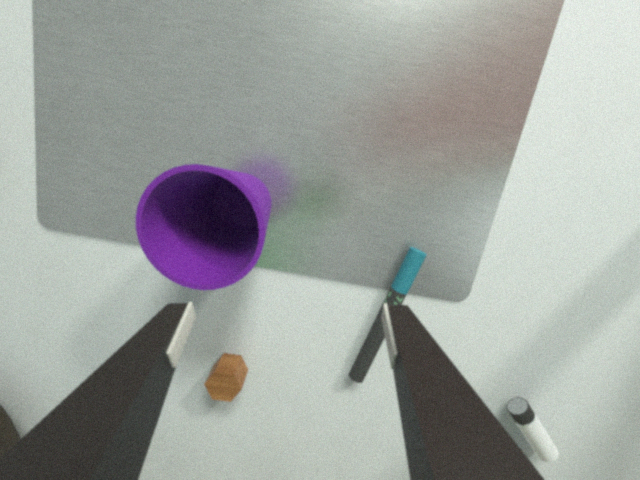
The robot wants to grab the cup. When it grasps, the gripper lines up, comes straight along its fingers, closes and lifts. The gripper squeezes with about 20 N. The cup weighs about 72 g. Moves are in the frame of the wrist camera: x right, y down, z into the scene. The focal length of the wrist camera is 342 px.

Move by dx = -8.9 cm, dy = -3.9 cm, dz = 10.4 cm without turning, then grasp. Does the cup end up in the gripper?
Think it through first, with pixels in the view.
Open fingertips: (110, 211) and (205, 211)
Their height above the table: 9.4 cm
Way in: clear.
The fingers overlap it by 1.4 cm from their tips.
Width at the pads: 0.6 cm
Once gripped, the pads press on it about 10° from head-on.
Weight: about 72 g
Center of mass: (226, 213)
The pads can hold that.
Answer: Yes.

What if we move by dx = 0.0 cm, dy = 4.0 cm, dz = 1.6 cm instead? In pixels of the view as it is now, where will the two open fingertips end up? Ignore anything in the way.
(210, 413) and (374, 414)

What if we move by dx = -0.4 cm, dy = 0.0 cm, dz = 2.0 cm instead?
(203, 297) and (361, 298)

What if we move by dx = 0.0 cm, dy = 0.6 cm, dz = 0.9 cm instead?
(203, 321) and (376, 323)

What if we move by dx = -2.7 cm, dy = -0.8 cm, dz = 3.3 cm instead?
(158, 273) and (301, 274)

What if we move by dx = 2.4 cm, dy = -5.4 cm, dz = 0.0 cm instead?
(271, 134) and (459, 135)

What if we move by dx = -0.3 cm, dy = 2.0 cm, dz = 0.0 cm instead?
(184, 373) and (372, 375)

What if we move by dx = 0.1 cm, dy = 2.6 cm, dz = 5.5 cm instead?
(239, 340) and (362, 341)
